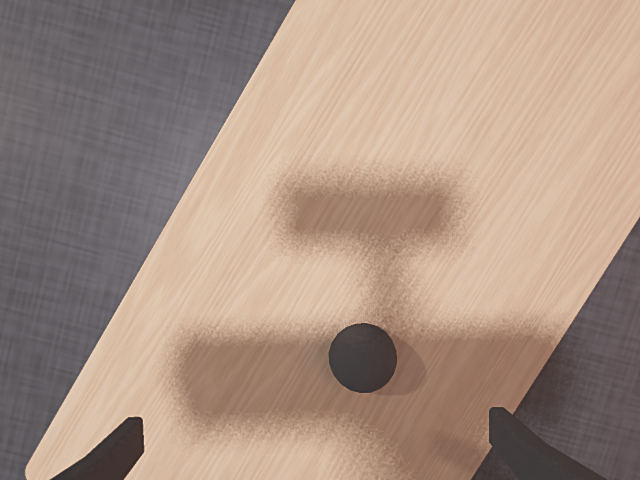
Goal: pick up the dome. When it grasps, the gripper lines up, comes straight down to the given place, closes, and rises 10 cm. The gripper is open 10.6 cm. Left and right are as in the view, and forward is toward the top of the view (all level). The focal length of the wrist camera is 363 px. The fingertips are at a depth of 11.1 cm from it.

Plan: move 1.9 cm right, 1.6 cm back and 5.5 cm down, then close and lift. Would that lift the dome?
No

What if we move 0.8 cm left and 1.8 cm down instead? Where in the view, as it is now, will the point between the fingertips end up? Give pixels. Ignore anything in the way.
(294, 401)

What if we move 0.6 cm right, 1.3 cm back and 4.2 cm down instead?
(329, 401)

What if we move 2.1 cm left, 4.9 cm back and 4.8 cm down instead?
(270, 474)

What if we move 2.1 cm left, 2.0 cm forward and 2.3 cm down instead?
(259, 341)

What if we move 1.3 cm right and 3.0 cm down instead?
(349, 385)

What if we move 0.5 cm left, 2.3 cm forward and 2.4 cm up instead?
(299, 398)
